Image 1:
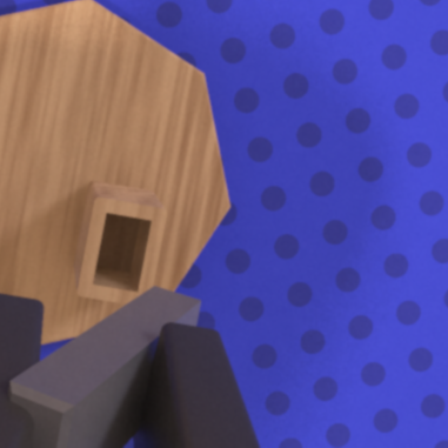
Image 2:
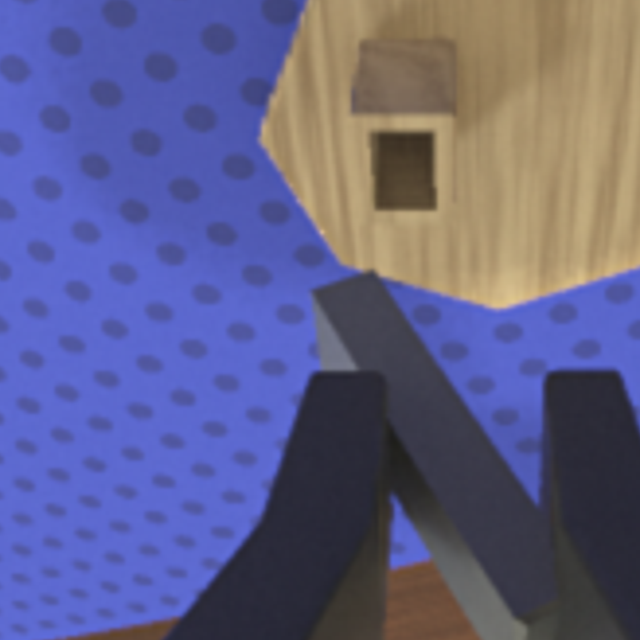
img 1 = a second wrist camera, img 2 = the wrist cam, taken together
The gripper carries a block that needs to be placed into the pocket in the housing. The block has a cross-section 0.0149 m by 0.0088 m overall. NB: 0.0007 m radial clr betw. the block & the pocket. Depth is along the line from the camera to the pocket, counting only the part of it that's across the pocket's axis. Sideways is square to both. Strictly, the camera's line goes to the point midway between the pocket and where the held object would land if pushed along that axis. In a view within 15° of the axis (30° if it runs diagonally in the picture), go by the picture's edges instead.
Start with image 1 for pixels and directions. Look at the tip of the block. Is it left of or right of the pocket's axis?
Right
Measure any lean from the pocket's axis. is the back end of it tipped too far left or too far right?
left
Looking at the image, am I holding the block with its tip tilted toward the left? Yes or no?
No
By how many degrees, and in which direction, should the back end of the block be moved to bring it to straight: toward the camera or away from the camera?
13°, away from the camera
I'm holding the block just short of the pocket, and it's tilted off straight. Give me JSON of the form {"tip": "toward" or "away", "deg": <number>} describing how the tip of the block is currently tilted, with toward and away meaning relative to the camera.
{"tip": "away", "deg": 13}
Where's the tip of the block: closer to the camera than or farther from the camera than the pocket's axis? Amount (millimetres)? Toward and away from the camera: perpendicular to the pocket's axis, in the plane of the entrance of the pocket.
7 mm farther
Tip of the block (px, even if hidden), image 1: (171, 331)
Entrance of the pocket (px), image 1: (122, 252)
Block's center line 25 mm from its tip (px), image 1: (120, 375)
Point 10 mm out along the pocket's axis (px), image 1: (126, 264)
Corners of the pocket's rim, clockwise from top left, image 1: (106, 212), (151, 220), (137, 292), (92, 284)
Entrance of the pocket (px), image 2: (403, 171)
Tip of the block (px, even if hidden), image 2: (344, 316)
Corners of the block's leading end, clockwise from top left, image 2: (314, 288), (365, 271), (371, 342), (324, 358)
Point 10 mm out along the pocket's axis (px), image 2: (401, 213)
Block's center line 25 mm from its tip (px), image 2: (425, 447)
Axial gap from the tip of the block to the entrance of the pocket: 35 mm
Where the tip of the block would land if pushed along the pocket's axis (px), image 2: (361, 151)
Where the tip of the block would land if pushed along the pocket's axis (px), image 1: (147, 275)
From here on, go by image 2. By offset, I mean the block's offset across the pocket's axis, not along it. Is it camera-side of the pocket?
Yes.
